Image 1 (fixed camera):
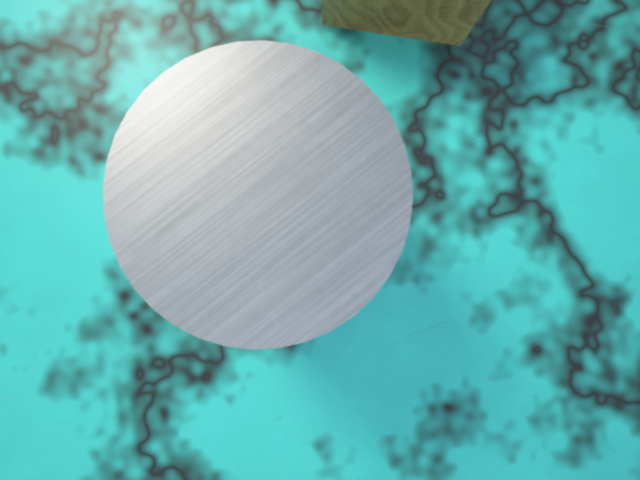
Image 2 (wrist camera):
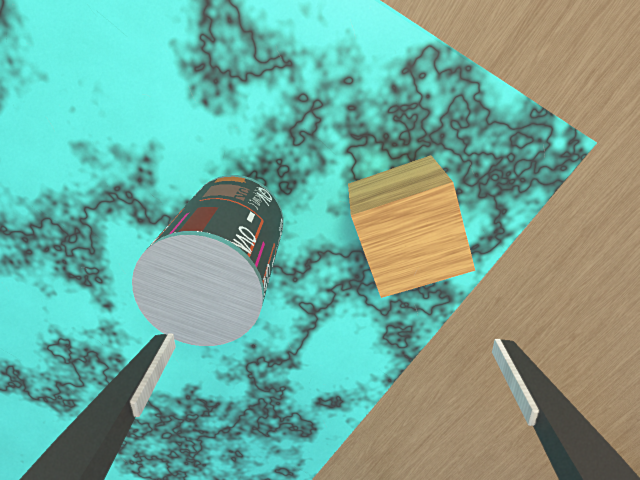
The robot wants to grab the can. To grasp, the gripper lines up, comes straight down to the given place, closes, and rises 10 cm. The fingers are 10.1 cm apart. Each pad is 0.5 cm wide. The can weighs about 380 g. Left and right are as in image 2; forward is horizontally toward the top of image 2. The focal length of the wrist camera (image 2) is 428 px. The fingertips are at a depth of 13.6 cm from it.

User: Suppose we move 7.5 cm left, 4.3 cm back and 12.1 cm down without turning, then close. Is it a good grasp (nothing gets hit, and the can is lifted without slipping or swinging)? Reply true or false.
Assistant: true
